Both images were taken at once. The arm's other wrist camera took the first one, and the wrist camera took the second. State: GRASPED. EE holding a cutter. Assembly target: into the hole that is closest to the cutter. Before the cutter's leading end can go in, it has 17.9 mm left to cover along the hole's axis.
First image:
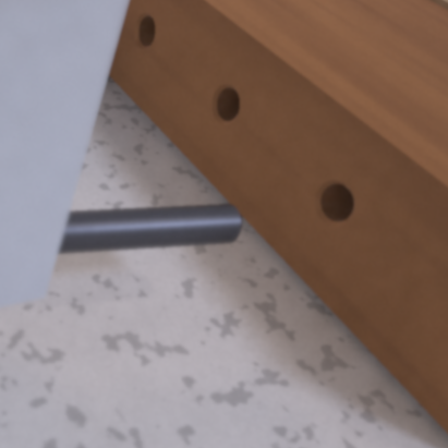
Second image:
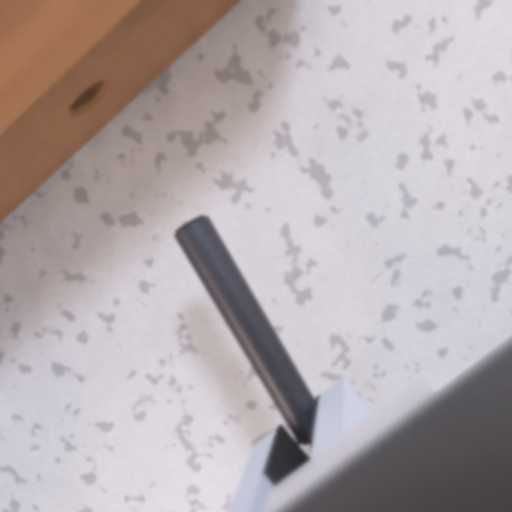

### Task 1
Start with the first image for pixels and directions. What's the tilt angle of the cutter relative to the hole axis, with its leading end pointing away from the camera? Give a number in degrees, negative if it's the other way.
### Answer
-5.2
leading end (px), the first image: x=231, y=223
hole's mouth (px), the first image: x=334, y=203
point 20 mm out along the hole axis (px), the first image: x=219, y=226
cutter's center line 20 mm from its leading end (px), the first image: x=90, y=231
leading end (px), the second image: x=189, y=222
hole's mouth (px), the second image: x=89, y=98
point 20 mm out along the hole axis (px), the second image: x=200, y=236
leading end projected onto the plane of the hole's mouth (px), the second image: x=89, y=98
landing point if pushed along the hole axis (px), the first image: x=334, y=203
